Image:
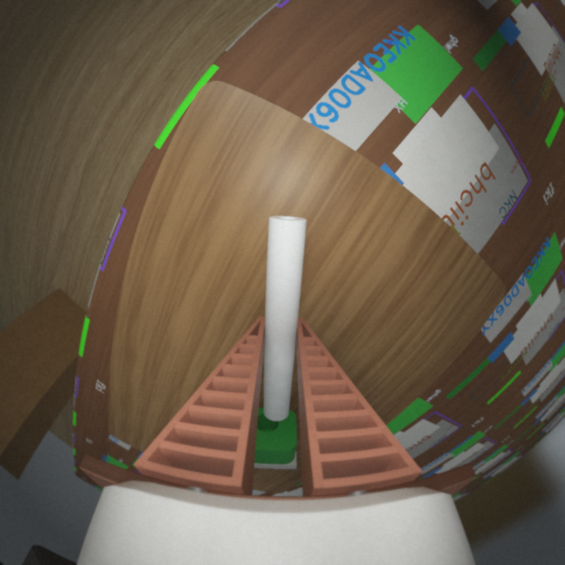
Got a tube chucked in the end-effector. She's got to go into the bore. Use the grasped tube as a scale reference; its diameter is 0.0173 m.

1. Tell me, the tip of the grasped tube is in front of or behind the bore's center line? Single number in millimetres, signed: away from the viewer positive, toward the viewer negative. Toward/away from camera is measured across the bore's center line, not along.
-2
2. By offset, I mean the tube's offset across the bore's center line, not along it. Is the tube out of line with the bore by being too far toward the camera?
Yes
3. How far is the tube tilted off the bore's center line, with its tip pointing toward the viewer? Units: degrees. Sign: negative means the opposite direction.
2
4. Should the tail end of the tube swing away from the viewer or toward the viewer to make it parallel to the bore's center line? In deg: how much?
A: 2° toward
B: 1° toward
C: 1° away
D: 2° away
A
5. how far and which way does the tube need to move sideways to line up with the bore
7 mm left
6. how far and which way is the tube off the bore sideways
7 mm right
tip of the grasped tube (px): (276, 411)
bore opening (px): (266, 422)
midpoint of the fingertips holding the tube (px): (280, 322)
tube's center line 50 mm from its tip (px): (279, 356)
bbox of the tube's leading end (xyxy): [263, 402, 288, 421]
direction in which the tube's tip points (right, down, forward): [-0.07, 0.94, 0.34]
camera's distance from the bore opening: 19.6 cm
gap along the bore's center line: 17 mm
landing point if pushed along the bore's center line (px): (276, 424)
